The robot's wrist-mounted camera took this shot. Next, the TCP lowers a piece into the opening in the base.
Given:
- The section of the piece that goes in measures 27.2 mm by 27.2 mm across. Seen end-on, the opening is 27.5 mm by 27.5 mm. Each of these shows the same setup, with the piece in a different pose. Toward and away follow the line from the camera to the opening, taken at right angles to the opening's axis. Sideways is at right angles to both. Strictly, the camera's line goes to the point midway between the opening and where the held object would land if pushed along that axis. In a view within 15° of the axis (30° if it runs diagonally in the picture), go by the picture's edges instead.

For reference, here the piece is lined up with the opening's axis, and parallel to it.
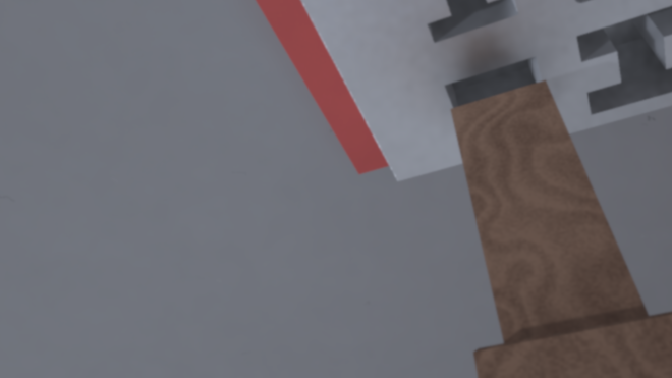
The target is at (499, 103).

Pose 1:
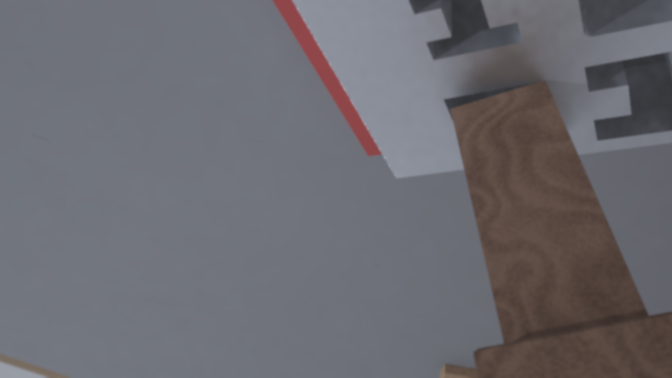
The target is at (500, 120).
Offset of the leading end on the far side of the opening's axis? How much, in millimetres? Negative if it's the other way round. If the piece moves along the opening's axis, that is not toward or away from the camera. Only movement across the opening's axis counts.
-1.2

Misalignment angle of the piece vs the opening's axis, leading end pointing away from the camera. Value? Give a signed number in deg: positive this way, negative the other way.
6

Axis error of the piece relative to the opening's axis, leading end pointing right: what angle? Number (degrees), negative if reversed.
-9

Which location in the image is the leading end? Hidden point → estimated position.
(507, 126)

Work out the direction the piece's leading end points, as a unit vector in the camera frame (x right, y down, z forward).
[0.00, -0.66, 0.75]

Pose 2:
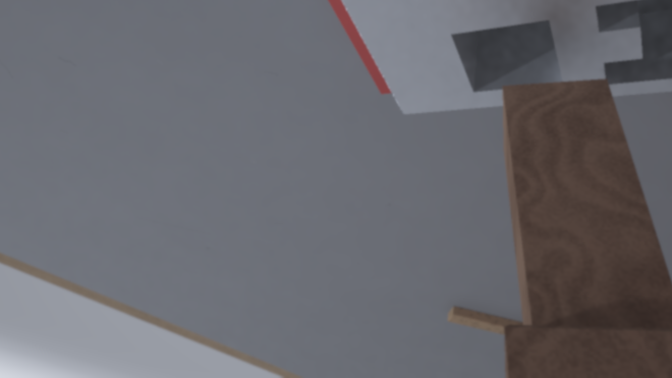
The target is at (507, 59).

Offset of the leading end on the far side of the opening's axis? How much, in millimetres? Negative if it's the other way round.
8.9

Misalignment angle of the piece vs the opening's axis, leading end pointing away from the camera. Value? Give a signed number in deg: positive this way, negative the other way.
8

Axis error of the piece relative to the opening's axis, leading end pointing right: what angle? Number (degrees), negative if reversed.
-7

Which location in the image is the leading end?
(551, 117)

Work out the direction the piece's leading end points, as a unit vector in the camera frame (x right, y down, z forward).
[0.13, -0.69, 0.71]

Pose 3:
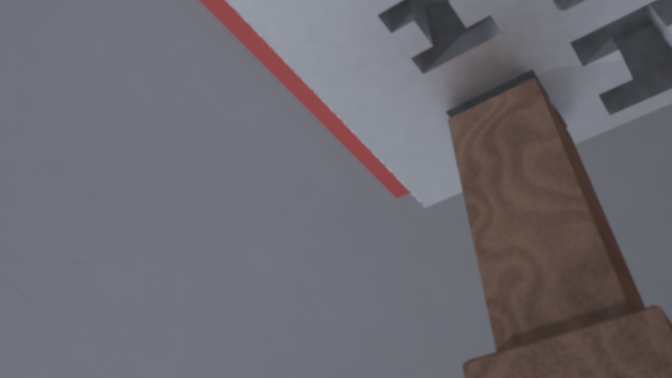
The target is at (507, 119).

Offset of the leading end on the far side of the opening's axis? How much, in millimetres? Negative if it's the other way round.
0.1

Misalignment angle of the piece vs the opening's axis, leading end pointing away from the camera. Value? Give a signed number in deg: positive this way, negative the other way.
0

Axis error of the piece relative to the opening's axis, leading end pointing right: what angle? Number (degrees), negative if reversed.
0

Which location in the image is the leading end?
(509, 127)

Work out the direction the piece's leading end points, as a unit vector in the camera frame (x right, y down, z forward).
[0.01, -0.65, 0.76]
